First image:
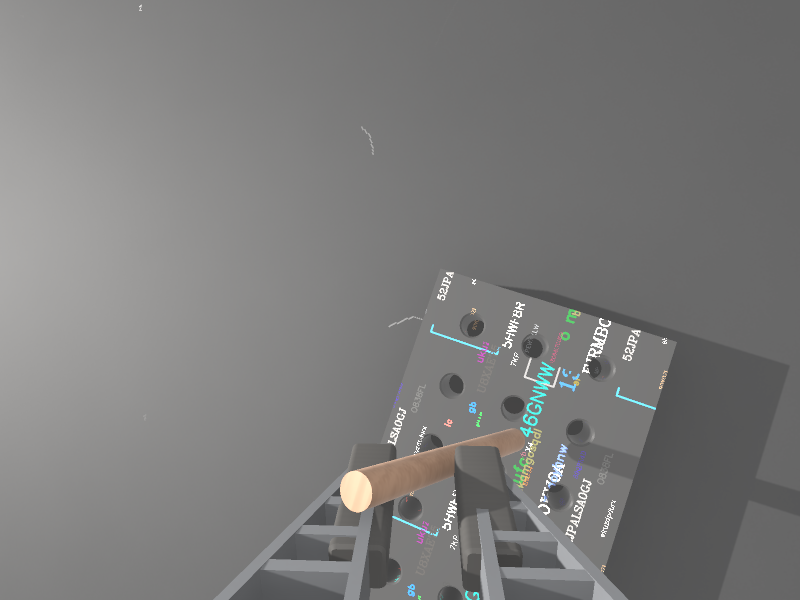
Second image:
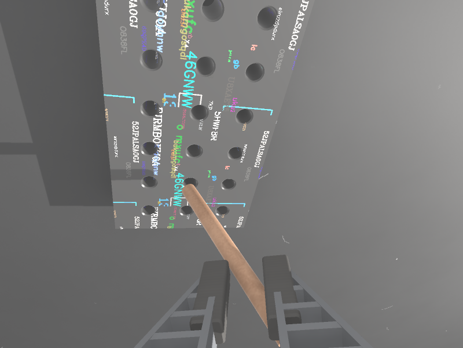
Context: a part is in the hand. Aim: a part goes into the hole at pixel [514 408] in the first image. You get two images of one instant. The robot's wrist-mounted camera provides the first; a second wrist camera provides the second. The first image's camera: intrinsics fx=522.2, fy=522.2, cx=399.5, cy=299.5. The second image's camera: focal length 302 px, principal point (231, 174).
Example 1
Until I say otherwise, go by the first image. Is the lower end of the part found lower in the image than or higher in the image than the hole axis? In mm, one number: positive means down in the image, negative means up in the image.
+7

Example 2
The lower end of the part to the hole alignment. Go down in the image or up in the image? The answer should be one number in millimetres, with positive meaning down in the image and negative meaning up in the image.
-7

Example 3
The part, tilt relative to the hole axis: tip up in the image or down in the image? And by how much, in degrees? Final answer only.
Down, 0.7°

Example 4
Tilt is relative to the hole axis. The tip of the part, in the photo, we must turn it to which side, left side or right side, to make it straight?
left

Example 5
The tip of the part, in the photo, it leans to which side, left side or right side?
right

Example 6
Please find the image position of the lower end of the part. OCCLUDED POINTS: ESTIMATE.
(514, 439)

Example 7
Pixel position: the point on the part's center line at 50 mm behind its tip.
(419, 470)

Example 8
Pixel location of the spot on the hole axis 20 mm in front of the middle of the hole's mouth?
(514, 415)

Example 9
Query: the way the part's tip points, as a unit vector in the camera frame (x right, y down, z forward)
[0.52, 0.12, 0.85]

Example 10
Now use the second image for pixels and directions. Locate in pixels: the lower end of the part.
(188, 189)

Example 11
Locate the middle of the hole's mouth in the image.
(190, 183)

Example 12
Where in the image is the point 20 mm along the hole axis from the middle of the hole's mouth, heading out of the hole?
(193, 215)

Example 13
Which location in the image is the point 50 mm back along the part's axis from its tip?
(250, 282)

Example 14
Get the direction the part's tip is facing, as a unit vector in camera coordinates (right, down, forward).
[-0.48, -0.54, 0.69]

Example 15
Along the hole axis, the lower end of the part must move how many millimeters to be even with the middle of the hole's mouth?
11 mm

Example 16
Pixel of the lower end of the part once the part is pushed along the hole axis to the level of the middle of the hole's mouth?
(186, 172)

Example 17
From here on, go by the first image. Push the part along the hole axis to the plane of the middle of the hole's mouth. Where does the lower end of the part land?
(513, 434)
